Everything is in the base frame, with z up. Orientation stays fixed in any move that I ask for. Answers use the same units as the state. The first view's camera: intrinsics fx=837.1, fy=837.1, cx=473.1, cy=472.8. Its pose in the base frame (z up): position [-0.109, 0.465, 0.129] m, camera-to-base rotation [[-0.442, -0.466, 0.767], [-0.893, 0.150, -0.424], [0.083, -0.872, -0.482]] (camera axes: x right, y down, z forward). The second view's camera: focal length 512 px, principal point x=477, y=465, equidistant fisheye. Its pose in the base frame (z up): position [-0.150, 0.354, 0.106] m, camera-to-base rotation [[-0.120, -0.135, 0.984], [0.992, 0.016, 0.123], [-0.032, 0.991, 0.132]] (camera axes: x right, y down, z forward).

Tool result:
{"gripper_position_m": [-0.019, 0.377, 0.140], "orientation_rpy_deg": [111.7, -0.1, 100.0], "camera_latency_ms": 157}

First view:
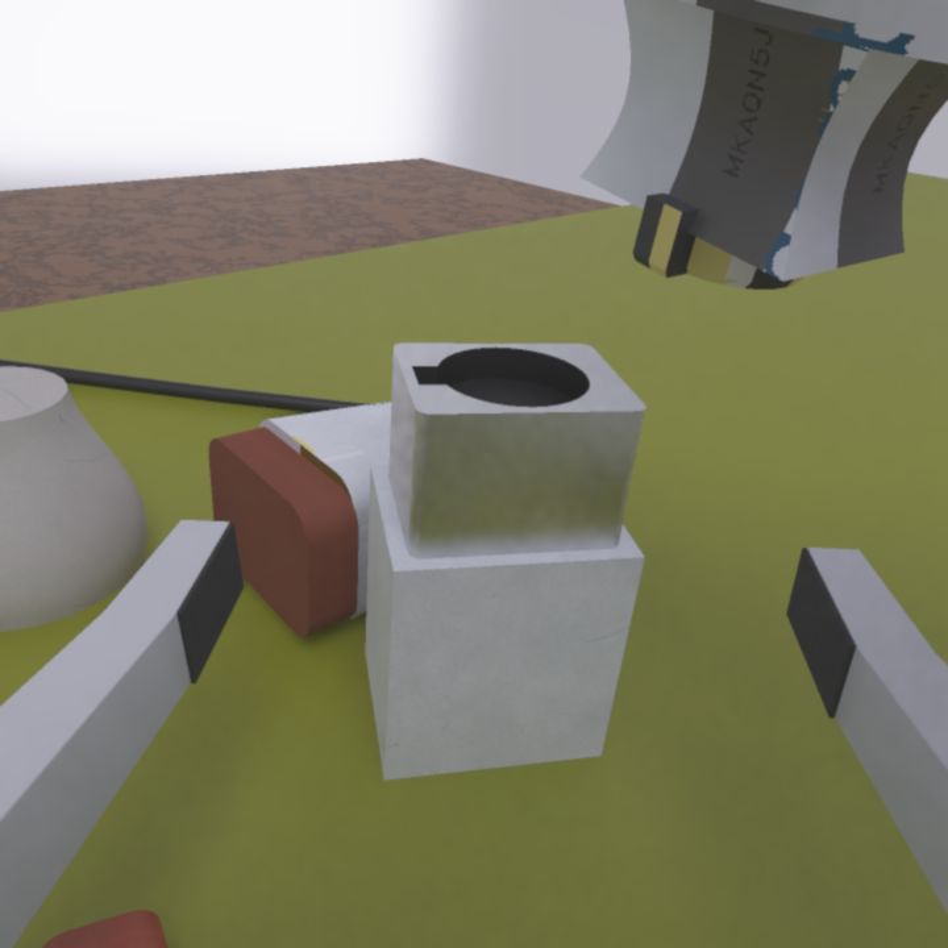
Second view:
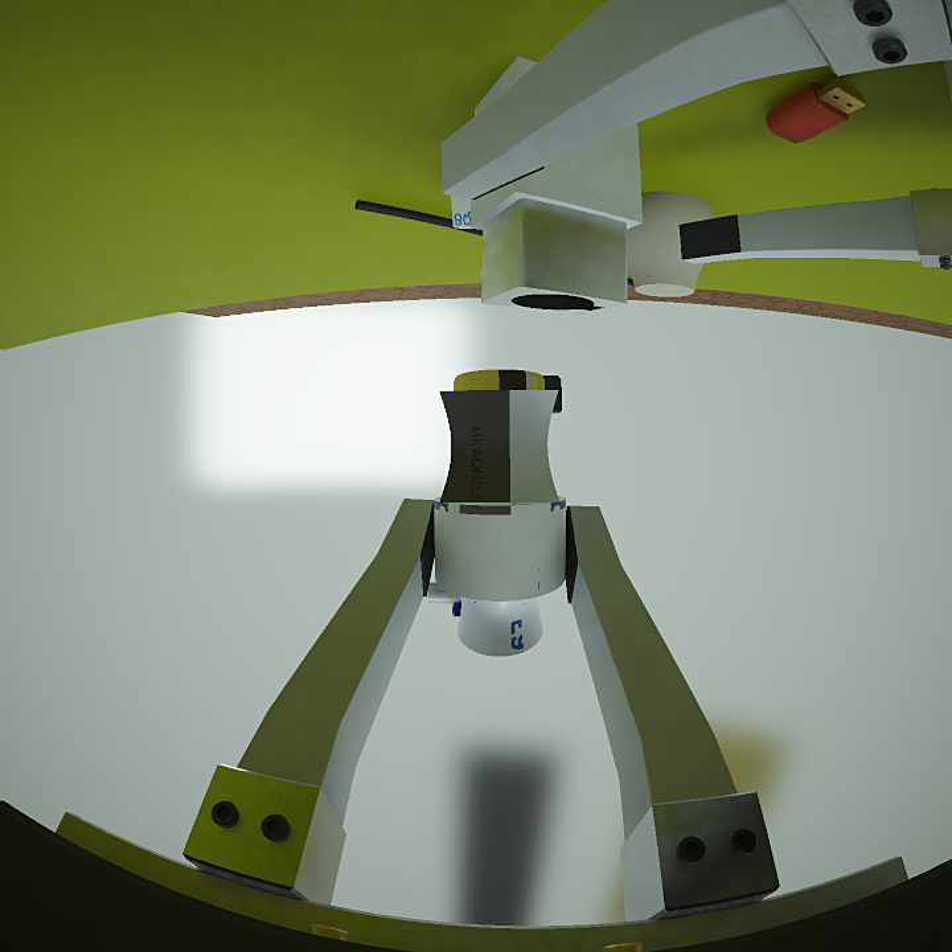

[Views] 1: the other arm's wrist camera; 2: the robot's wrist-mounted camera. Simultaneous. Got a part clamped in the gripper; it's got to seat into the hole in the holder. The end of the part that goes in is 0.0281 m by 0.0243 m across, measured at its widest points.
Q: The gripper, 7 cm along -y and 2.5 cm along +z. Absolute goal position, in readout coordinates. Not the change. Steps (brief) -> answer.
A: Now at [-0.019, 0.377, 0.140]
Move by [0.000, -0.070, 0.025]
x: -0.019 + 0.000 = -0.019
y: 0.377 - 0.070 = 0.307
z: 0.140 + 0.025 = 0.165
Final answer: [-0.019, 0.307, 0.165]
